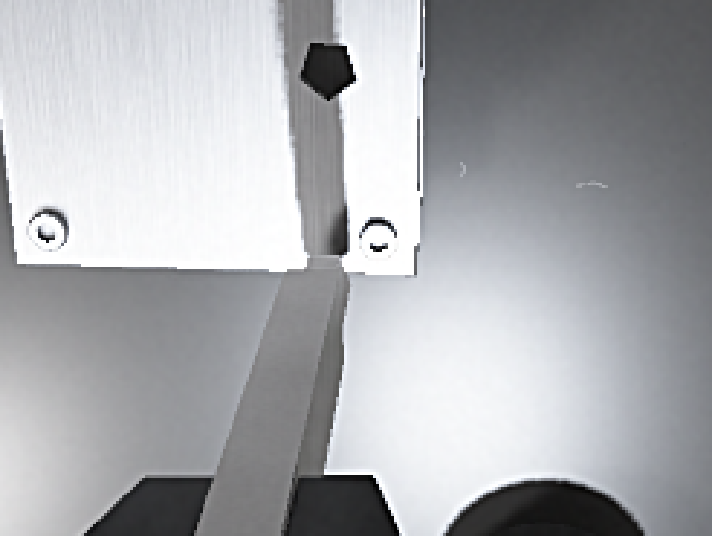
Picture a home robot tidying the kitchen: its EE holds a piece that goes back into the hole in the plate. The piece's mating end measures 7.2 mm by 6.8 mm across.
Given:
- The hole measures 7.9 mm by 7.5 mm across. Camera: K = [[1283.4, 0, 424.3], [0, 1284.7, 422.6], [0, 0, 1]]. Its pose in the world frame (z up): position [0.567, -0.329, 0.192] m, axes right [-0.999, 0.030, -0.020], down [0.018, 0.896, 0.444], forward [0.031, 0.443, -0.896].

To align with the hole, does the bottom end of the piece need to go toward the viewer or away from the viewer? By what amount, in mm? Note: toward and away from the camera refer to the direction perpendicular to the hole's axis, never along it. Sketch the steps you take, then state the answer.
Tip at (325, 275), hole at (328, 70)
Gap along the axis ≈ 4.9 mm
Pushed straight in, it lands at (328, 263)
Its miss has a component of 182.5 px away from the viewer
Scale that way ≈ 7.04 px/mm
Offset = 182.5 / 7.04 = 25.9 mm
Answer: Toward, 25.9 mm
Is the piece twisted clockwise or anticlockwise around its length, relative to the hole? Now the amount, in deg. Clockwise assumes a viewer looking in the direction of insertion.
Anticlockwise, 3 degrees
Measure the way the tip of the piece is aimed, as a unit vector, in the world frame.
[0.01, 0.01, -1.00]
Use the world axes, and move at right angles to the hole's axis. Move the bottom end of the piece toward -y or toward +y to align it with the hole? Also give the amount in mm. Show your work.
Move to the right ≈ -8.3 mm, along [-0.93, 0.36, 0.00]
Move away from the viewer ≈ -25.9 mm, along [0.36, 0.93, 0.00]
y: -8.3 × 0.36 + -25.9 × 0.93 = -27.1 mm
Answer: -y, 27.1 mm
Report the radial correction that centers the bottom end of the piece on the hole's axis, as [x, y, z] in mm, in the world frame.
[-1.7, -27.2, 0.0]
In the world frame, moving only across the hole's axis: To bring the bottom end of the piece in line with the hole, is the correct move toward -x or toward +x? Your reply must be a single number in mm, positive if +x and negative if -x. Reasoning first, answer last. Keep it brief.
Move to the right ≈ -8.3 mm, along [-0.93, 0.36, 0.00]
Move away from the viewer ≈ -25.9 mm, along [0.36, 0.93, 0.00]
x: -8.3 × -0.93 + -25.9 × 0.36 = -1.6 mm
Answer: -1.6
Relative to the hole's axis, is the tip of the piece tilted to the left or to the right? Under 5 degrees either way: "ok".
ok
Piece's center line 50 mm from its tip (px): (285, 433)
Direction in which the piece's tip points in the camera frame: [0.01, -0.43, 0.90]
